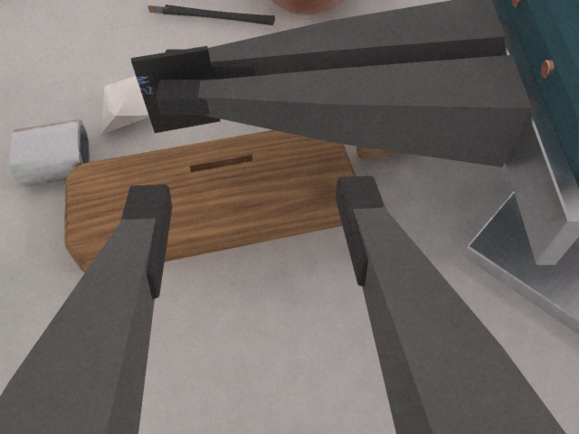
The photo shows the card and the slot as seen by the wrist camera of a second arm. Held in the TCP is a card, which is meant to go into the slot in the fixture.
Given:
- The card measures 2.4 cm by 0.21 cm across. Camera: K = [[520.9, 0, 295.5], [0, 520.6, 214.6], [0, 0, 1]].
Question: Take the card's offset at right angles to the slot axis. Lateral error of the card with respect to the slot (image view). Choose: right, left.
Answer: Left

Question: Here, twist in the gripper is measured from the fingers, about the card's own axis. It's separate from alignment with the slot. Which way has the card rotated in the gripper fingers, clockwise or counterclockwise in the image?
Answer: Counterclockwise

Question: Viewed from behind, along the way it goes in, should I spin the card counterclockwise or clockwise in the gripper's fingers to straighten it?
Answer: clockwise
